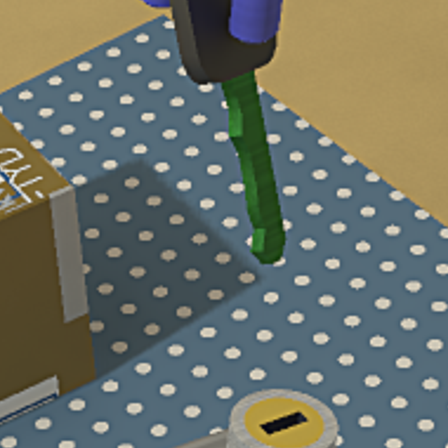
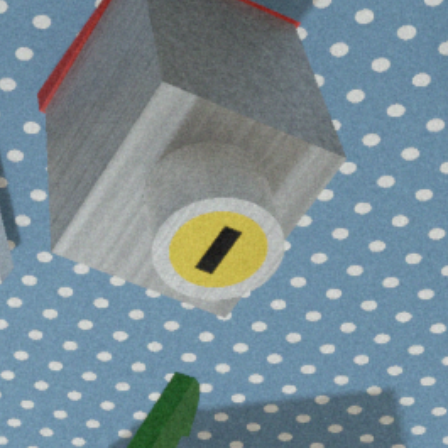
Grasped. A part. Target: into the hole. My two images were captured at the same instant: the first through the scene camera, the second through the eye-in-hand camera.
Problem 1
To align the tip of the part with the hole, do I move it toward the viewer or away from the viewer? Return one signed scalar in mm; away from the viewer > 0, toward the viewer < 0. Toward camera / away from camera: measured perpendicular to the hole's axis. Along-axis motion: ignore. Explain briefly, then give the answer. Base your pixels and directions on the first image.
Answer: The first image: tip at (271,262), hole at (284,423)
The second image: tip at (190,391), hole at (218,250)
Let g be the gap along the axis, d the offset away from the first image's camera, and s the offset to the right in the first image
s ≈ -5.7 mm
In the first image it looks 26.6 mm out along the axis: 0.78 g + 0.63 d = 26.6
In the second image it looks 15.5 mm out along the axis: 0.67 g - 0.73 d - 0.14 s = 15.5
Solving: g = 28.9 mm, d = 6.4 mm
Answer: -6.4
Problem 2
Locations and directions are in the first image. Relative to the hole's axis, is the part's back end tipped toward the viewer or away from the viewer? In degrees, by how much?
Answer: away, 24°
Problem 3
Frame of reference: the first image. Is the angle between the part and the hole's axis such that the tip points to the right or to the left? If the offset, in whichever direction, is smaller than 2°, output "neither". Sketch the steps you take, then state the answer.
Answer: Tip at (271,262)
30 mm back along its center line: (238,88)
If it were straight, that would be at (290,112)
The difference has a component of 56.2 px to the left
At about 6.09 px/mm, that's 56.2 / 6.09 = 9.2 mm
Its back end leans asin(9.2 / 30) = 18° that way, so its tip points to the right
Answer: right
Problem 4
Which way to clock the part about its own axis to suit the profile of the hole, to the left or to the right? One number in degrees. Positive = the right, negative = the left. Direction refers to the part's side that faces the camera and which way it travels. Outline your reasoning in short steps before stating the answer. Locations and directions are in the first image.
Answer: Across its tip, its midline runs from (265,262) to (277,262)
Matched to the hole, that would run from (267,262) to (275,262)
So it's rolled about 26° to the right
Answer: -26
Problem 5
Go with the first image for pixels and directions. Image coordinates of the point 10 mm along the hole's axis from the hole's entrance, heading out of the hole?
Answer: (290,378)
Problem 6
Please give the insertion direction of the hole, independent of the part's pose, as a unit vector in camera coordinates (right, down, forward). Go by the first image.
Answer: [-0.10, 0.78, 0.62]
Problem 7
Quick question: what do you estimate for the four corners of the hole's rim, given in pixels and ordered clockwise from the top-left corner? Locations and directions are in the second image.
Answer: (224,225), (243,232), (211,274), (193,267)
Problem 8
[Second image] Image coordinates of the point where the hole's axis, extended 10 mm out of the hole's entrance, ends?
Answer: (229,300)
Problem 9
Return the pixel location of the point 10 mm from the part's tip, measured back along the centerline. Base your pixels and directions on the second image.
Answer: (162,437)
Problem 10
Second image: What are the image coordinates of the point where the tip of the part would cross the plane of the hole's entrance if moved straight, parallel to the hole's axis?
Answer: (164,231)
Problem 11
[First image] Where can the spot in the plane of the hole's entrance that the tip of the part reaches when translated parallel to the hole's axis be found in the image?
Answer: (254,396)
